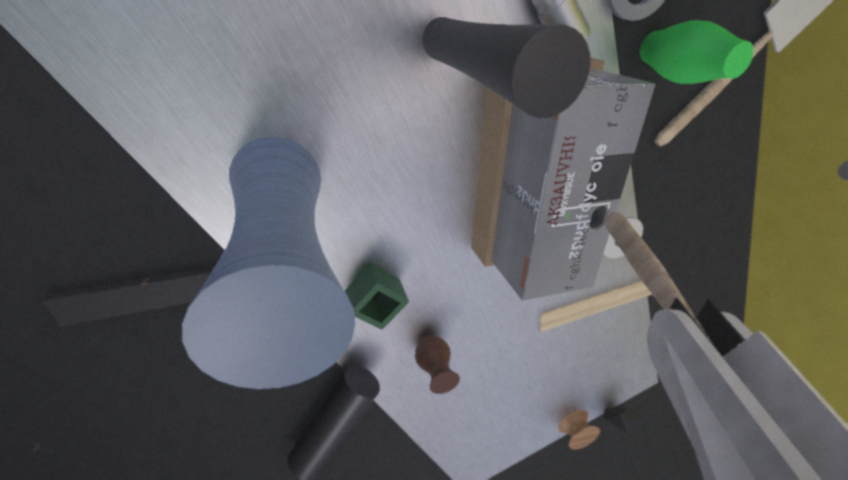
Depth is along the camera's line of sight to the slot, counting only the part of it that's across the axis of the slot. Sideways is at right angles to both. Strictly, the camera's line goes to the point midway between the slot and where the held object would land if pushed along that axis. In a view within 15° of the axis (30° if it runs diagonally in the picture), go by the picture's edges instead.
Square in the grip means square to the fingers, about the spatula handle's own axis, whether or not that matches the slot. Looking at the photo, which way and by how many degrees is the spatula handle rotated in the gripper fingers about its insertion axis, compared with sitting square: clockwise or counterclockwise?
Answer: clockwise, 23°
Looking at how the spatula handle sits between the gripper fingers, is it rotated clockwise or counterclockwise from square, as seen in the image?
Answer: Clockwise
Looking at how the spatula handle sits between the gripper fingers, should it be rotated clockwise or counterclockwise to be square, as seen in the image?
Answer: Counterclockwise
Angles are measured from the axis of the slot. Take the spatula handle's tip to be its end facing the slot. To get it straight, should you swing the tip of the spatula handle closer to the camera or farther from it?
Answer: closer
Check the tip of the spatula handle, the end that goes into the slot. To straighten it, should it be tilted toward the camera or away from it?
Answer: Toward the camera
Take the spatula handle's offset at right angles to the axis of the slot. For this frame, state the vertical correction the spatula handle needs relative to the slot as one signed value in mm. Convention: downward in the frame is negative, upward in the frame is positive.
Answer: -3.7 mm
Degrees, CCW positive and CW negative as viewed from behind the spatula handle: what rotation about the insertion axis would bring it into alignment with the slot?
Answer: 24°
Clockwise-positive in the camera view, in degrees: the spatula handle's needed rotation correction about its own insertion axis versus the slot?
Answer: -24°
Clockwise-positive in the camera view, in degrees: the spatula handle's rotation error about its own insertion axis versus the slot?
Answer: 24°
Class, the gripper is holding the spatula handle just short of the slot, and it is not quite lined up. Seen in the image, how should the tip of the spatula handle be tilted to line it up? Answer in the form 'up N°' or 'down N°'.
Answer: down 12°
